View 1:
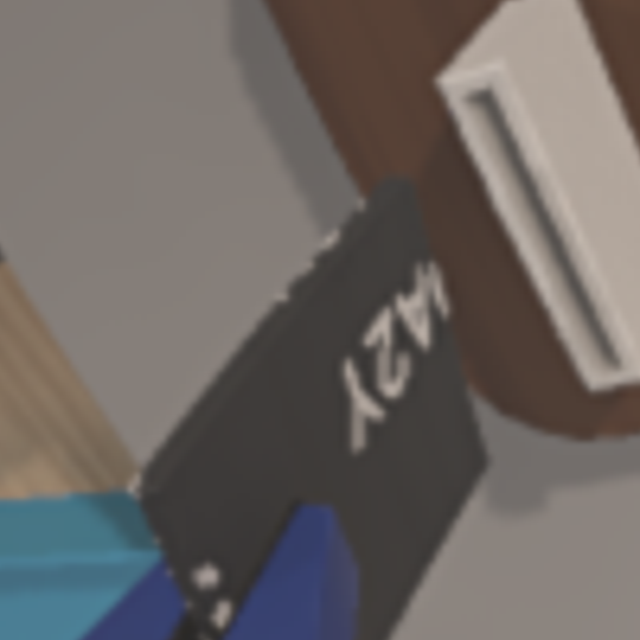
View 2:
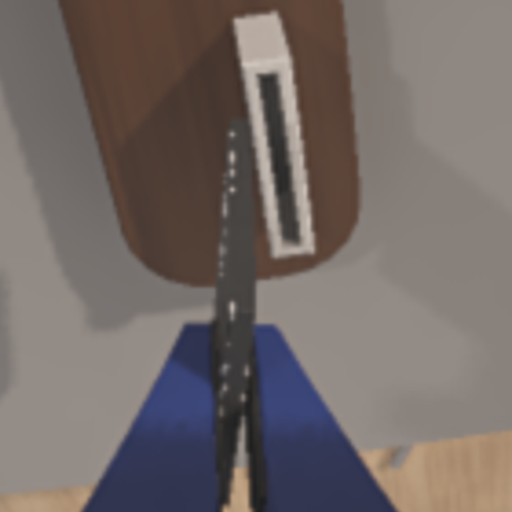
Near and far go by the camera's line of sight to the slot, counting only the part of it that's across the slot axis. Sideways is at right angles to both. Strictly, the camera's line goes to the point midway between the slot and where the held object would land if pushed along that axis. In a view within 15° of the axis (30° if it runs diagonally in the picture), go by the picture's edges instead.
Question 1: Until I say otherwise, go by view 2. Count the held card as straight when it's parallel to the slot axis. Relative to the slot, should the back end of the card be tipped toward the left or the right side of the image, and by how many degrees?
Toward the right side, 2.9 degrees

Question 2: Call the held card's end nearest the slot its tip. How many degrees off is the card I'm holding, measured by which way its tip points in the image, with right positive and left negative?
2.9°

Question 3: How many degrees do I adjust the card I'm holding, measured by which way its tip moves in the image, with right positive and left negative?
-2.9°

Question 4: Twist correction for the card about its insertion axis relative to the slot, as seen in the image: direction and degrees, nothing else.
counterclockwise 13.1°

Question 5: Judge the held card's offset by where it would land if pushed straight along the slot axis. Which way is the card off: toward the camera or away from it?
Away from the camera, 1.1 mm.

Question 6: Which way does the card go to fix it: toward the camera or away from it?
Toward the camera, 1.1 mm.

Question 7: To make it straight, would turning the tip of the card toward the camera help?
Yes

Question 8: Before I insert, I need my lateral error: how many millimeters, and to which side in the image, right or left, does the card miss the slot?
6.5 mm, left

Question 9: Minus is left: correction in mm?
6.5 mm

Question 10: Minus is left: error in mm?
-6.5 mm
